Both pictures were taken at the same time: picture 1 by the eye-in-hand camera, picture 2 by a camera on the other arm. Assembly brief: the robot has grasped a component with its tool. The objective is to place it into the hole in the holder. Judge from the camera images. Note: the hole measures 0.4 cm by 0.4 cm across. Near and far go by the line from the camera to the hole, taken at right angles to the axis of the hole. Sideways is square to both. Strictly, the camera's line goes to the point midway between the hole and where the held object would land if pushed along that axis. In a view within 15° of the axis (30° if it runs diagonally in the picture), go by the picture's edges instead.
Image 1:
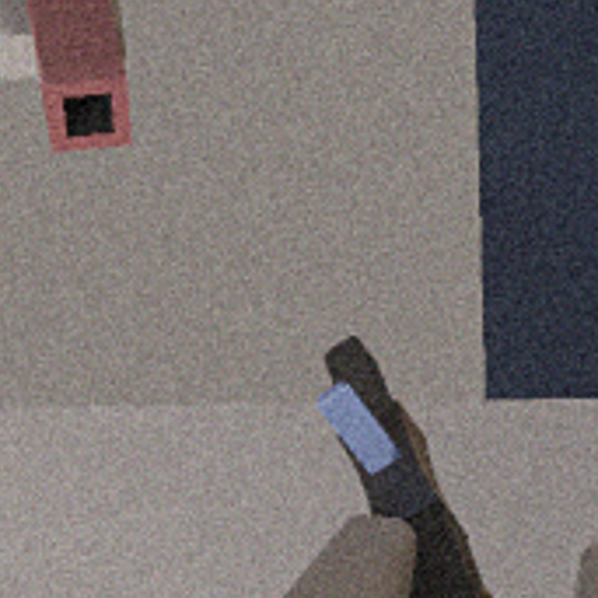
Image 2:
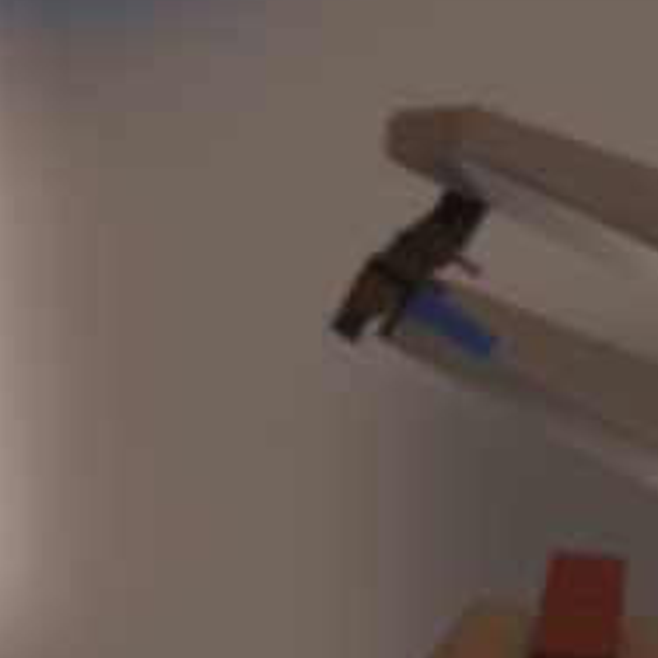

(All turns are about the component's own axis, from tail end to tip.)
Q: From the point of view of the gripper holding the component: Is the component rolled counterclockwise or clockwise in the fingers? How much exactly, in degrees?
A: counterclockwise, 30°

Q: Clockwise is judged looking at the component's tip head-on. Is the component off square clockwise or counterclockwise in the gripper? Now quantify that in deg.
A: clockwise, 30°

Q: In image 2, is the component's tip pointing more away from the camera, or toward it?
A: toward

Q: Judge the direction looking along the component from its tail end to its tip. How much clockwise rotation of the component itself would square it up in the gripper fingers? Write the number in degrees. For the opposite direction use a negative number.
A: 30

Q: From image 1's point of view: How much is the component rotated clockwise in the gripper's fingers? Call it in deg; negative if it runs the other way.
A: -30
